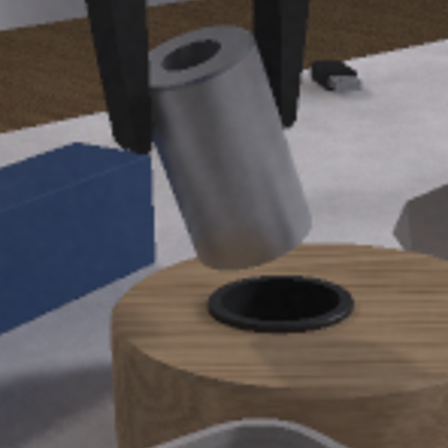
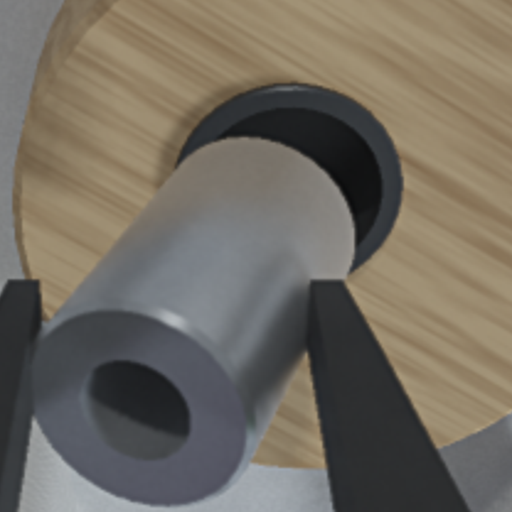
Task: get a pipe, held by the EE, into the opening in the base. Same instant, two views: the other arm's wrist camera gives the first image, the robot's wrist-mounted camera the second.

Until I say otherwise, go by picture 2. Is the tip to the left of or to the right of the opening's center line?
left
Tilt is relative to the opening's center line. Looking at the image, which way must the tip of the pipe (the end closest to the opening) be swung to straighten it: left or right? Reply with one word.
left
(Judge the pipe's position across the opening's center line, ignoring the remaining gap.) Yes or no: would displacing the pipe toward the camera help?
No
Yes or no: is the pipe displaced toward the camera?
Yes
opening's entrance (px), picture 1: (280, 299)
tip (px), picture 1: (254, 235)
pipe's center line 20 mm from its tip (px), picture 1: (227, 160)
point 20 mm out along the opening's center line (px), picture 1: (280, 216)
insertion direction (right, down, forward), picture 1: [0.02, 0.91, 0.42]
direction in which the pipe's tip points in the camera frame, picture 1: [0.30, 0.76, 0.57]
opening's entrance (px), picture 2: (287, 194)
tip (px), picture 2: (256, 229)
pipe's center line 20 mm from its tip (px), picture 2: (209, 300)
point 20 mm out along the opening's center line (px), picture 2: (298, 258)
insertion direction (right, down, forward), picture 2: [0.03, -0.46, 0.89]
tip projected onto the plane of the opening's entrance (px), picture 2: (250, 180)
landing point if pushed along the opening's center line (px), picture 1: (254, 301)
